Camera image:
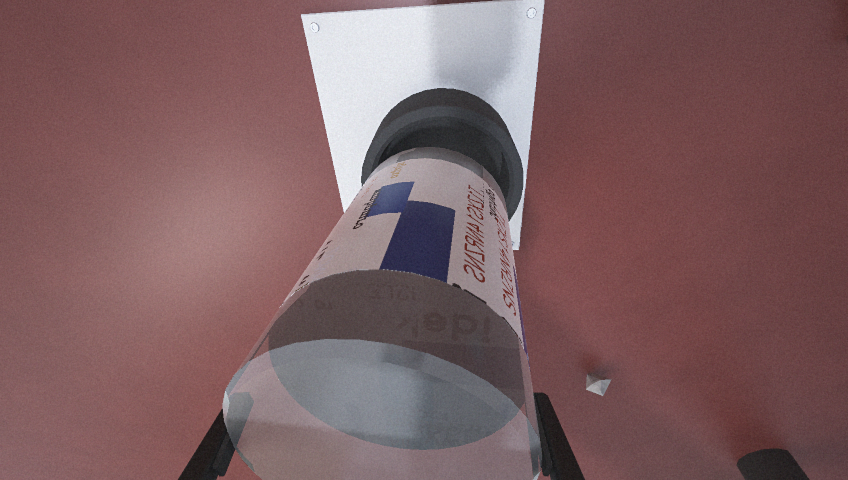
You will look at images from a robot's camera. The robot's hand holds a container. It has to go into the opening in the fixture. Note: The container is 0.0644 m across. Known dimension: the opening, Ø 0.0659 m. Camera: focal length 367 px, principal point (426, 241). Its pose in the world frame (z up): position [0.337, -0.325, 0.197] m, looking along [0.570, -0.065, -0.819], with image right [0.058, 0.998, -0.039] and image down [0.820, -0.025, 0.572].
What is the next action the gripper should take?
Tilt the container's tail end 5° to the right and 3° further from the camera, pivoting on its leading end. Move the container 4.0 mm to the right and 2.2 mm nearer to the camera. Then slide it straight in.

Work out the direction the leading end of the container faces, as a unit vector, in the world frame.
[0.06, 0.08, -0.99]

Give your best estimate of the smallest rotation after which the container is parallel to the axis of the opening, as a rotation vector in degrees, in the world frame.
[-5, 4, 0]

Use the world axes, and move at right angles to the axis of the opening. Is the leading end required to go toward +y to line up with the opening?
yes

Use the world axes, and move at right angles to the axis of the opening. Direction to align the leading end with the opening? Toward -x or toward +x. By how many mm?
-x, 2.0 mm

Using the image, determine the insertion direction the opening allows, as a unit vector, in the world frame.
[0.00, 0.00, -1.00]

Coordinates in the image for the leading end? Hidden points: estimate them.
(432, 217)

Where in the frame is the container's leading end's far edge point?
(430, 273)

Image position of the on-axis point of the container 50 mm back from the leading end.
(415, 289)

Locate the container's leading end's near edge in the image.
(433, 150)

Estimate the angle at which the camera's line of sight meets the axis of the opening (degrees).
27°

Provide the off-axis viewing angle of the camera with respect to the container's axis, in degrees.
29°

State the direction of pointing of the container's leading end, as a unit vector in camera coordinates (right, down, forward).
[0.12, -0.52, 0.85]

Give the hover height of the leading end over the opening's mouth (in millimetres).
23.6 mm

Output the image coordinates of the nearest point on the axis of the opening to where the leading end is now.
(441, 213)

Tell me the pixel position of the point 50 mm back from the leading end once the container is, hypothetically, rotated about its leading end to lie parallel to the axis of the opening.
(427, 297)

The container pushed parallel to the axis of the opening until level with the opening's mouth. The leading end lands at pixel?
(433, 192)
